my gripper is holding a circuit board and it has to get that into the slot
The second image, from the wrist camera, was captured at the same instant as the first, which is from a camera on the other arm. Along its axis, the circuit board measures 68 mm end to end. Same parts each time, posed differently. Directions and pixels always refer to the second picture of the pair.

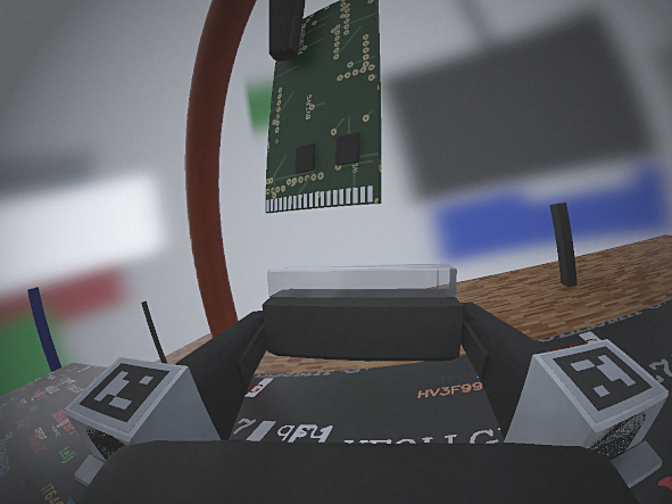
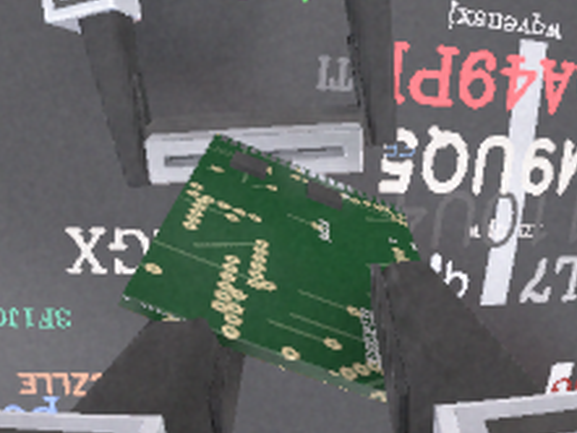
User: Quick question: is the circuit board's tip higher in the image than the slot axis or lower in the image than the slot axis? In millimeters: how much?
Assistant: 0.3 mm higher
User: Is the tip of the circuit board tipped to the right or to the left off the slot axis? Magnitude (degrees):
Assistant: 2 degrees right
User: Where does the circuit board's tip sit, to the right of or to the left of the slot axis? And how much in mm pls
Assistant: 11.7 mm right
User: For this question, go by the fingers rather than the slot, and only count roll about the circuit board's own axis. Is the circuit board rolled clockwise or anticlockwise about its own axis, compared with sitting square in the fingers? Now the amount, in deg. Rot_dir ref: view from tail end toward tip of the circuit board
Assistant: 26 degrees clockwise
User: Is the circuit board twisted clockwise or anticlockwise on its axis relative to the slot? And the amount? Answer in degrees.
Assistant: 26 degrees clockwise
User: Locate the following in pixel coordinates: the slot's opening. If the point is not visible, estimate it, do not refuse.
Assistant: (253, 156)
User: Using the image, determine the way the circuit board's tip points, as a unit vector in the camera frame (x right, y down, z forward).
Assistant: [-0.02, -0.32, 0.95]

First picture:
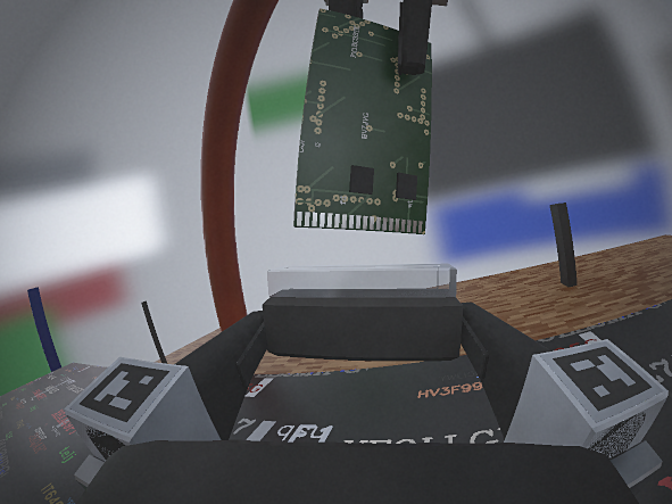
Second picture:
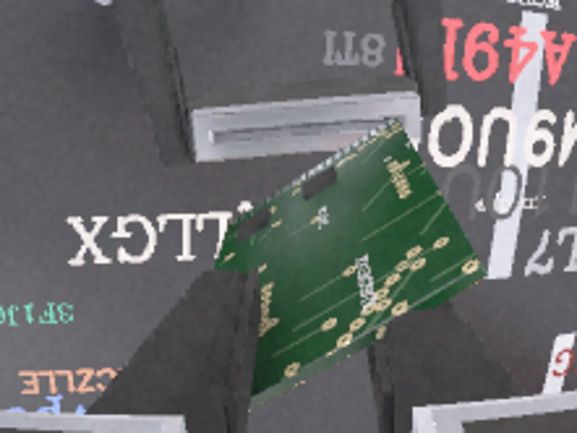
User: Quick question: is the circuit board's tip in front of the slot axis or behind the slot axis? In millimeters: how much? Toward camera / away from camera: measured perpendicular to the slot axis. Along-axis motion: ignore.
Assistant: 6.2 mm behind
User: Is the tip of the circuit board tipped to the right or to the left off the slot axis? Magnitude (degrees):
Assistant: 5 degrees right
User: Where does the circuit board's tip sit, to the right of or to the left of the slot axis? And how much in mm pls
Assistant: 2.4 mm left
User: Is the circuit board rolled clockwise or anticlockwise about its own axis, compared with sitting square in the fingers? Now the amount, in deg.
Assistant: 31 degrees anticlockwise
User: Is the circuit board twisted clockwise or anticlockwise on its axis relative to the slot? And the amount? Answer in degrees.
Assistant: 30 degrees anticlockwise
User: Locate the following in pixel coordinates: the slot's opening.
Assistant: (308, 129)
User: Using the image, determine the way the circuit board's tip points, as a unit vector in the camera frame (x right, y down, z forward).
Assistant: [-0.02, -0.32, 0.95]

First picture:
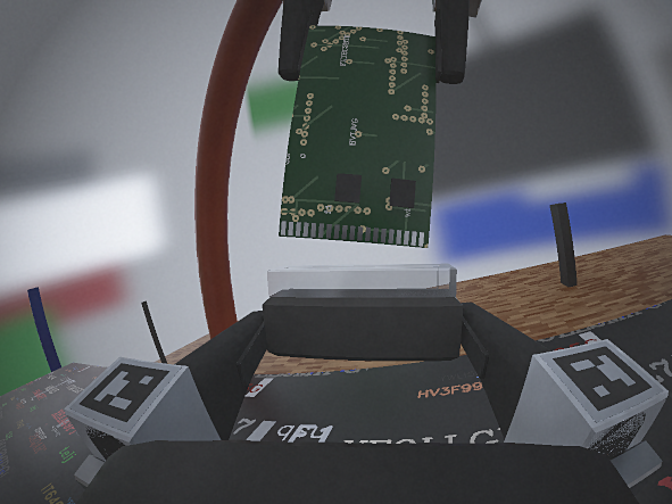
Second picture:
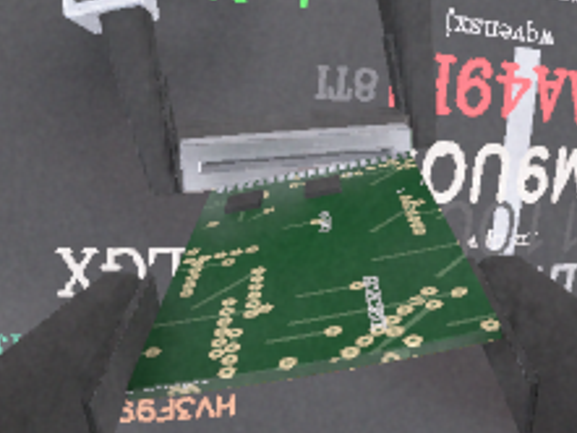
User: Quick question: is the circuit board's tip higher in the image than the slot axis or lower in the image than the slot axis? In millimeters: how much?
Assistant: 1.2 mm lower
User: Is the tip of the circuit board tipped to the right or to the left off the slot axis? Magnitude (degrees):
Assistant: 6 degrees right
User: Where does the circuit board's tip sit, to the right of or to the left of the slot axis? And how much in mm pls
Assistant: 1.9 mm right
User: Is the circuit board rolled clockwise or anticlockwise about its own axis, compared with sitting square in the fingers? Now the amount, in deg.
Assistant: 8 degrees anticlockwise
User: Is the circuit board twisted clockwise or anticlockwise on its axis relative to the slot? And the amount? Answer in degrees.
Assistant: 8 degrees anticlockwise
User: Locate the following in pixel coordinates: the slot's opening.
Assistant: (298, 160)
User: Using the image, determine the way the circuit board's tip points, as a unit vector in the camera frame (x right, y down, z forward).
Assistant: [-0.02, -0.32, 0.95]

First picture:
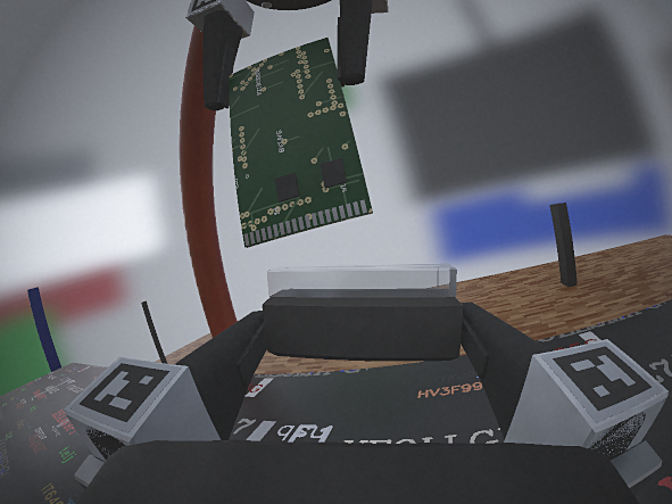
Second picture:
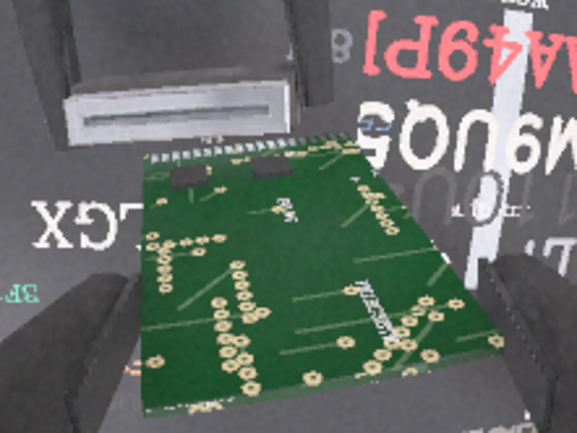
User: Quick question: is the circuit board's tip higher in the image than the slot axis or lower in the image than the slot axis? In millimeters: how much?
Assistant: 4.3 mm lower
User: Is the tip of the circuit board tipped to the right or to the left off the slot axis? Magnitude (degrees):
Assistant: 12 degrees left
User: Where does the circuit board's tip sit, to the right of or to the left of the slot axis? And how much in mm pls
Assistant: 16.2 mm right
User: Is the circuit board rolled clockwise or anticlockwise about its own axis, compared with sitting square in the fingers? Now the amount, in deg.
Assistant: 1 degree clockwise
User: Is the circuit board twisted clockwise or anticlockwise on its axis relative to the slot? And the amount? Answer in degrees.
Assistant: 0 degrees
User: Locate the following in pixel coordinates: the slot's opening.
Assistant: (172, 116)
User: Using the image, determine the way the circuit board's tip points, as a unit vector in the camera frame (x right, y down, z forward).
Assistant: [-0.24, -0.42, 0.88]
